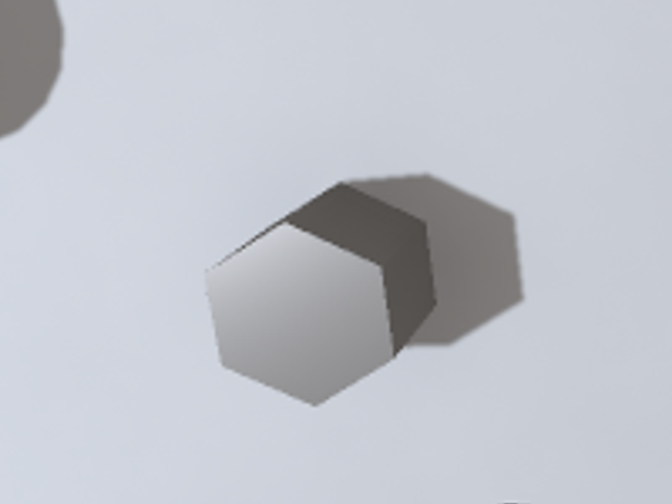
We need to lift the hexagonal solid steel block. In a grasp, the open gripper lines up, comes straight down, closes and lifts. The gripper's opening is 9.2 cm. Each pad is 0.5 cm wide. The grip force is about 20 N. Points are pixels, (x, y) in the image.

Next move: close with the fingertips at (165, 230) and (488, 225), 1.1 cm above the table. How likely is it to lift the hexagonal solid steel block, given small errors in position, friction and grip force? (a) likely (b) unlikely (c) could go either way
c
